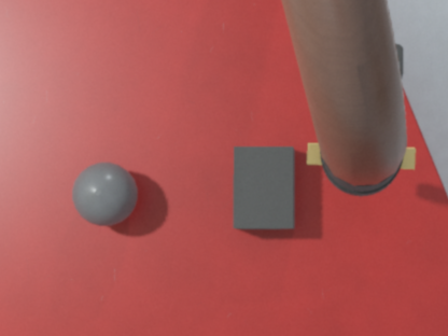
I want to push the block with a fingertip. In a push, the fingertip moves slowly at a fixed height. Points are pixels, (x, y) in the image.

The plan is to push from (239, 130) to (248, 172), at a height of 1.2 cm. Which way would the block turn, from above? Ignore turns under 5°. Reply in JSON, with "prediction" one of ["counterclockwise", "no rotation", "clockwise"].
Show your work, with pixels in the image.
In the image, it goes mostly down.
The center of mass is at (264, 188).
The push's line passes left of the center of mass.
Pushing down, left of the center of mass, turns it counterclockwise.
Answer: {"prediction": "counterclockwise"}
